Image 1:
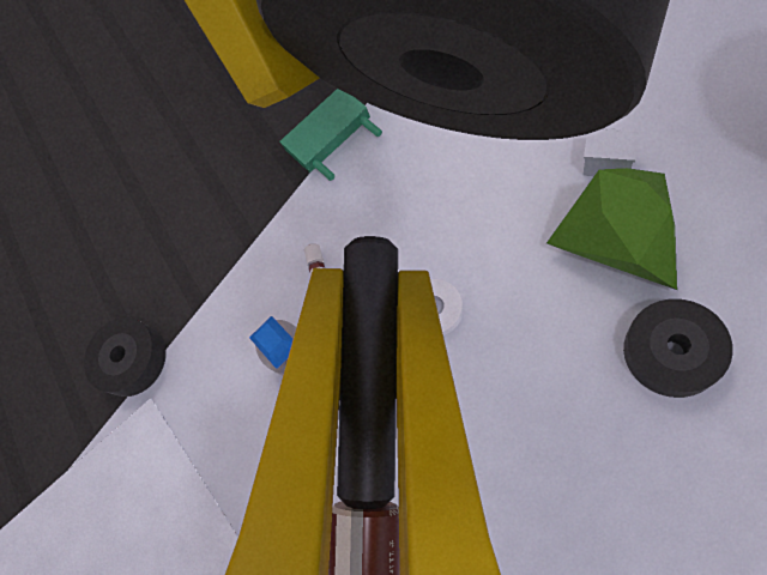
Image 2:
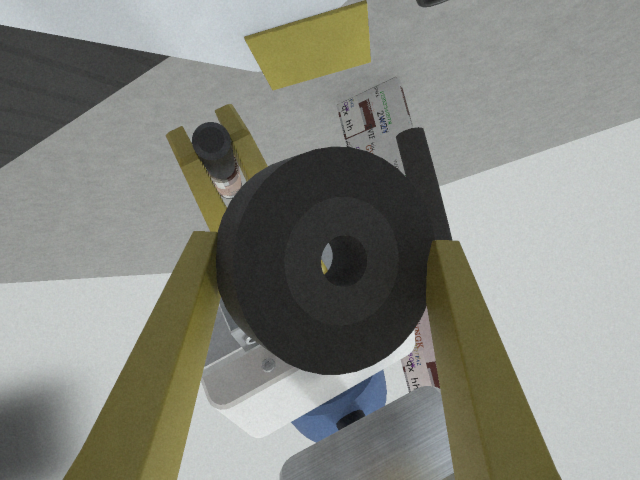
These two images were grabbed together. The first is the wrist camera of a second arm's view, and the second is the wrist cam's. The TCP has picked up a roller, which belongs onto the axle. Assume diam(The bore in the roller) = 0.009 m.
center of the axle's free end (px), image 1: (371, 240)
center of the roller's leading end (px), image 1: (441, 71)
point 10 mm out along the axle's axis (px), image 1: (372, 177)
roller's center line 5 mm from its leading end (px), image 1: (454, 24)
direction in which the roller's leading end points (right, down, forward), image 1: [-0.27, 0.96, -0.02]
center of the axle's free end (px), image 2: (210, 139)
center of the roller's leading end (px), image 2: (312, 256)
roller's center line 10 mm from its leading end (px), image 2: (335, 259)
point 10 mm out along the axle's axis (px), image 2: (206, 129)
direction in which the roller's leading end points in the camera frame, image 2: [-0.42, -0.03, 0.91]
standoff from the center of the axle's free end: 10.3 mm
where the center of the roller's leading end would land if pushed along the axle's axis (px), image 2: (306, 254)
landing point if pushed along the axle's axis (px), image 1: (441, 167)
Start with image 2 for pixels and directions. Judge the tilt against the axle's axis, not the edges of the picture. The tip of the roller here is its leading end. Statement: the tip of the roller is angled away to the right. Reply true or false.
false
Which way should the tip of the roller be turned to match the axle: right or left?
Right
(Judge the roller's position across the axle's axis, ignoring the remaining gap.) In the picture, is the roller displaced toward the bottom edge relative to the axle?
Yes
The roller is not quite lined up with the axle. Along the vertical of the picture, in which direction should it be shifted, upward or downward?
Upward
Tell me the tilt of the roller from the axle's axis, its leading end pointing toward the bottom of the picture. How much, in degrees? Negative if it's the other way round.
-1
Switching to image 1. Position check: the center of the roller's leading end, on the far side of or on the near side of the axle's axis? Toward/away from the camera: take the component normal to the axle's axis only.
near side
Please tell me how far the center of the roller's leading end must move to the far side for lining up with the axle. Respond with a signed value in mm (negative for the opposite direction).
30.6
